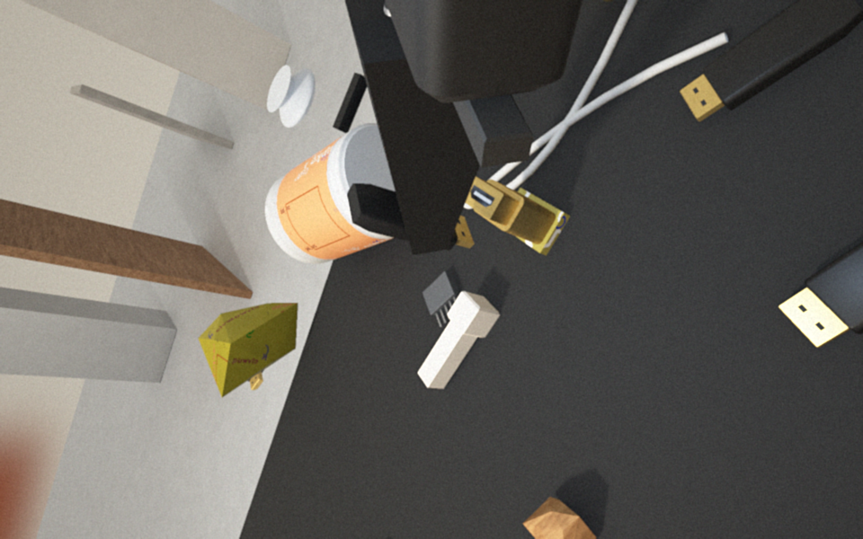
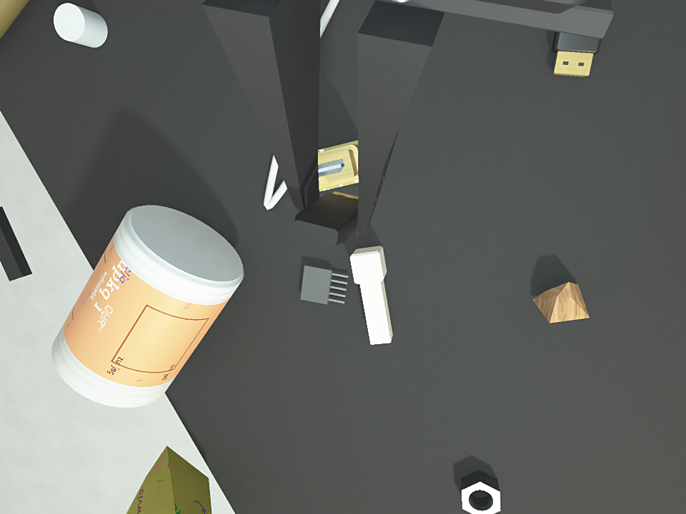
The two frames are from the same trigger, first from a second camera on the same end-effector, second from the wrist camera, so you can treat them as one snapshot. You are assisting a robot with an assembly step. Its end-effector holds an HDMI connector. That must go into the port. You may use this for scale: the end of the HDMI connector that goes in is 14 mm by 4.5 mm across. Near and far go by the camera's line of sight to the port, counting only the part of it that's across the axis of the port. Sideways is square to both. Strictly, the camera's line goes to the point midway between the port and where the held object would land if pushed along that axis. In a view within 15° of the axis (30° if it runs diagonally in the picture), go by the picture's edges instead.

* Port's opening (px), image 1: (481, 196)
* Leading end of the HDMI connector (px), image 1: (466, 233)
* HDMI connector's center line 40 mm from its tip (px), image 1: (376, 209)
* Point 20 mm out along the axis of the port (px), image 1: (445, 180)
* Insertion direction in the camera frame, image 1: [0.73, 0.21, 0.65]
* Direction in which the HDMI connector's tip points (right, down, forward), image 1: [0.80, 0.17, 0.57]
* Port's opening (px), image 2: (327, 168)
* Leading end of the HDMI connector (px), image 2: (350, 200)
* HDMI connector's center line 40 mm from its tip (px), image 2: (322, 226)
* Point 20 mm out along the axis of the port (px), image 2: (315, 171)
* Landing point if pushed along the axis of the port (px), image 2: (352, 199)
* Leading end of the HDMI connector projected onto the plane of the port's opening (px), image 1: (473, 236)

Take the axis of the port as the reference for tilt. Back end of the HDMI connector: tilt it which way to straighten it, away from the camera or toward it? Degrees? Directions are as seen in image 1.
Toward the camera, 5°

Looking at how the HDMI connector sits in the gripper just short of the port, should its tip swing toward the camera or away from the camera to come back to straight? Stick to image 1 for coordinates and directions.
Its tip should swing 5° away from the camera.

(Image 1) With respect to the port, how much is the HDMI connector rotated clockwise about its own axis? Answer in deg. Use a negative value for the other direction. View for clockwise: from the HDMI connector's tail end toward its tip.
25

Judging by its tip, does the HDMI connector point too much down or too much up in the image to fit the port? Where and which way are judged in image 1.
up

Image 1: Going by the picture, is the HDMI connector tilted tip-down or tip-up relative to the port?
tip-up
